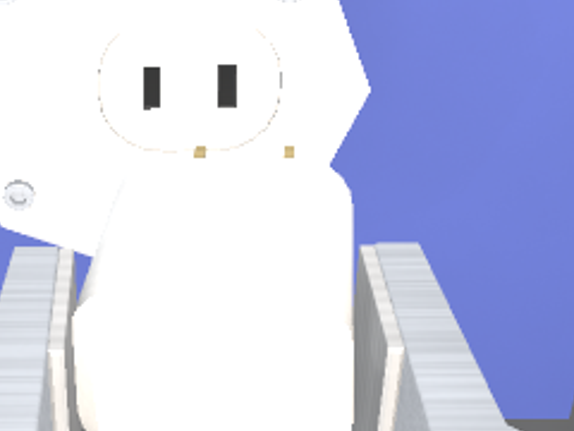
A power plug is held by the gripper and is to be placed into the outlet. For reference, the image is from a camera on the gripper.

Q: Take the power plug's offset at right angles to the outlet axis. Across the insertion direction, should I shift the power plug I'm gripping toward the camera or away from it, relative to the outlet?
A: I should shift it away from the camera.
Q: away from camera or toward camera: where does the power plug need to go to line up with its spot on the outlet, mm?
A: away from camera, 1.2 mm
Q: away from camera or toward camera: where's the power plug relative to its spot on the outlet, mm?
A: toward camera, 1.2 mm
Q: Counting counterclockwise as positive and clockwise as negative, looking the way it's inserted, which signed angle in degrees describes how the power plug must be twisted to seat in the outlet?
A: -4°
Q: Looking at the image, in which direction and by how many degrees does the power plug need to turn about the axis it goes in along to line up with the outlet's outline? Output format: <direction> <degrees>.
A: clockwise 4
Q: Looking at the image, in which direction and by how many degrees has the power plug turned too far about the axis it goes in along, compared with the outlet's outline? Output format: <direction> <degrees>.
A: counterclockwise 4
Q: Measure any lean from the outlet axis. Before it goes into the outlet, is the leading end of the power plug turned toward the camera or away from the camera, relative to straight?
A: away
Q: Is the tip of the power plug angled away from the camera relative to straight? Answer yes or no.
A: yes
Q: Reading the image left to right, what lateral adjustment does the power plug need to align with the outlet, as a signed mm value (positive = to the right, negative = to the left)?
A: -7.5 mm
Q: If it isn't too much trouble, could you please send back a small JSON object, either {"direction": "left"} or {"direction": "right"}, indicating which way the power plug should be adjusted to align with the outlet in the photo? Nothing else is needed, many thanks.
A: {"direction": "left"}
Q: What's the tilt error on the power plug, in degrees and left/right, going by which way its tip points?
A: 8° right
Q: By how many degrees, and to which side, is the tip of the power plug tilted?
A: 8° to the right
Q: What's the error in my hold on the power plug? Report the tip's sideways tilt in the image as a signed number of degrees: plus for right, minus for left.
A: 8°
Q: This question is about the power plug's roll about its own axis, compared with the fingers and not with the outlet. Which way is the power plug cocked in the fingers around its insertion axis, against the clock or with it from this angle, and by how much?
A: Against the clock, 4°
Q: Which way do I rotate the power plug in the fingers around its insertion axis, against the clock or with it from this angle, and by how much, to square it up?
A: With the clock, 4°
